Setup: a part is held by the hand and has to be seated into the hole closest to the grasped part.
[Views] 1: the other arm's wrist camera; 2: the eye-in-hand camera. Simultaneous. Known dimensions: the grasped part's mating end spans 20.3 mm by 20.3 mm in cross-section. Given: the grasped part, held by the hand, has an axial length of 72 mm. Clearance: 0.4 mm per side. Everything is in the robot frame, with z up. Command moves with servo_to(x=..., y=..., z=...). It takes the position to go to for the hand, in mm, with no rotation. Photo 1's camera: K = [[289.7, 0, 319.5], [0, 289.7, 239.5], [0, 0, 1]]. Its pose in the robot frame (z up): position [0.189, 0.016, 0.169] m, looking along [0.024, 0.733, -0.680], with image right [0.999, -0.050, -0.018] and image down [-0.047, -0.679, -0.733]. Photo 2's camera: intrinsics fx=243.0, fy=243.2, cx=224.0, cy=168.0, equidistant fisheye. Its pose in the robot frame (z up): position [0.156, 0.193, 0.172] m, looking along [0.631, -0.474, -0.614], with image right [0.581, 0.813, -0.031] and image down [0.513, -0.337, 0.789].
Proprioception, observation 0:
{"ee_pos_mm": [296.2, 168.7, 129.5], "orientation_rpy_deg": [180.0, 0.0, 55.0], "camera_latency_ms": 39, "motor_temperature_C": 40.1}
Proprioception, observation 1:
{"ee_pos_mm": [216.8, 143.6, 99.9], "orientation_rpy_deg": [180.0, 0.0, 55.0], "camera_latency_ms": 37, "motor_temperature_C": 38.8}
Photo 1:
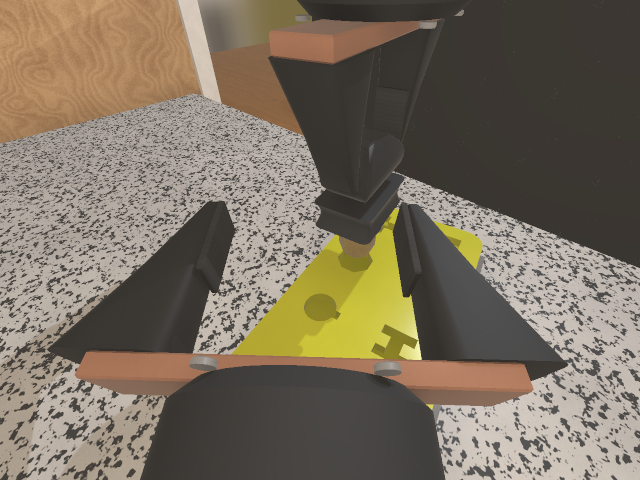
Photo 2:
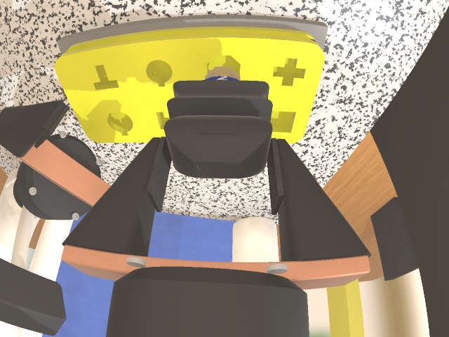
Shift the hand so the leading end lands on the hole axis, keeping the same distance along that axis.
servo_to(x=216.8, y=143.6, z=99.9)

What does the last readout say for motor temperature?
38.8 C

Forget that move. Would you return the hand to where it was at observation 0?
servo_to(x=296.2, y=168.7, z=129.5)

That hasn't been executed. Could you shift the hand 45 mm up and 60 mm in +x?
servo_to(x=276.8, y=143.6, z=144.9)
